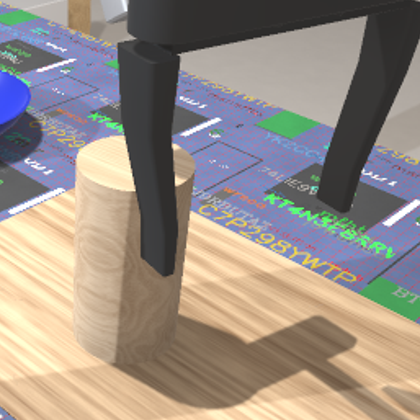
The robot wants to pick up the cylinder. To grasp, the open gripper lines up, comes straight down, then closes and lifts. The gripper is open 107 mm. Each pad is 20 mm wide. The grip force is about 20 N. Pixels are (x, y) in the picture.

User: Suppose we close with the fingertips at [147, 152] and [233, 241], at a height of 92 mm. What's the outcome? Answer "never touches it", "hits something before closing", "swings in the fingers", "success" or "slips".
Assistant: slips
